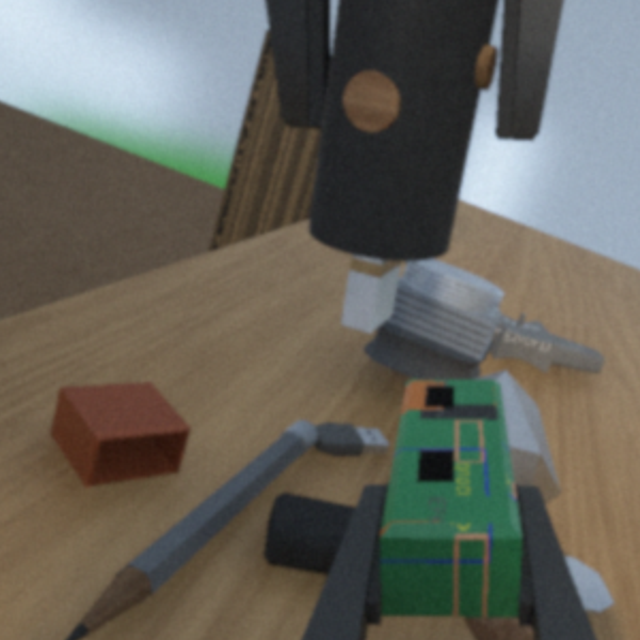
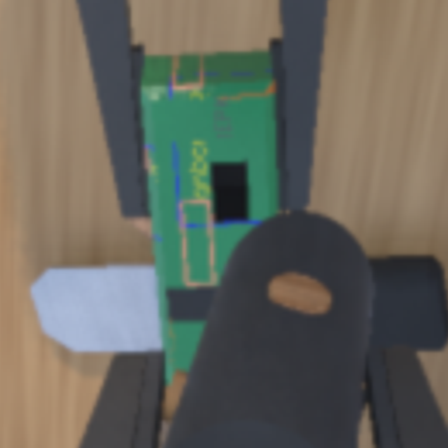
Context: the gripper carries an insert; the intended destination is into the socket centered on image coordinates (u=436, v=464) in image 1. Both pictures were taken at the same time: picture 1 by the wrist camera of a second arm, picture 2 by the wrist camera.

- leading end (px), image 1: (367, 320)
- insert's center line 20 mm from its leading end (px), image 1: (387, 202)
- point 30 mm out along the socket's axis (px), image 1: (436, 312)
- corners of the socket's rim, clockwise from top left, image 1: (420, 449), (453, 449), (453, 481), (417, 481)
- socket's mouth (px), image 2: (230, 192)
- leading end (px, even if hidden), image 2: (306, 246)
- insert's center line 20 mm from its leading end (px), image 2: (290, 318)
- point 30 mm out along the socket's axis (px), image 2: (233, 281)
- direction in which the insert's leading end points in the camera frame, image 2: [0.14, -0.35, 0.93]
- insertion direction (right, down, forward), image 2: [-0.05, -0.36, 0.93]
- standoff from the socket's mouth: 30.3 mm
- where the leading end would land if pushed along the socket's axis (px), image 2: (293, 160)
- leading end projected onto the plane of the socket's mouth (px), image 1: (371, 480)

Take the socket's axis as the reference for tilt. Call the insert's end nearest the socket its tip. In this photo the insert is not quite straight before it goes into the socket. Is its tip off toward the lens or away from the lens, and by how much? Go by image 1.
Away from the lens, 2°

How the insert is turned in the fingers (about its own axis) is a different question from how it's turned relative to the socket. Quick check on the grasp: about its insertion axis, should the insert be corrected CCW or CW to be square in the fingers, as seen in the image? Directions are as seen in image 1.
CCW

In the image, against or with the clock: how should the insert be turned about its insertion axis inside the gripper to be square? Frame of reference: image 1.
against the clock

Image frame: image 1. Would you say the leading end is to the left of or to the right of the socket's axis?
left

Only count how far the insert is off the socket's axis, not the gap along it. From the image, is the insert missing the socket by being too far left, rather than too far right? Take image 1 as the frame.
Yes

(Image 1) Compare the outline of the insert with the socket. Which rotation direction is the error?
Clockwise

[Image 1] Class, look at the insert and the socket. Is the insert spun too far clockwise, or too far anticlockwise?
clockwise

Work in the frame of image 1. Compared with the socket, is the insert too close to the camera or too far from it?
Too close

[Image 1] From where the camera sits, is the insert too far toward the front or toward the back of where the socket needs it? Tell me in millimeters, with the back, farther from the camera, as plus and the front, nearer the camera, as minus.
-4.8 mm

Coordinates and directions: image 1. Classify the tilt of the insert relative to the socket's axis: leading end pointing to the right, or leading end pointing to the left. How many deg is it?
10 deg left

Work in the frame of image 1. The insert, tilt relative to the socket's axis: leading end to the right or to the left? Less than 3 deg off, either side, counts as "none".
left
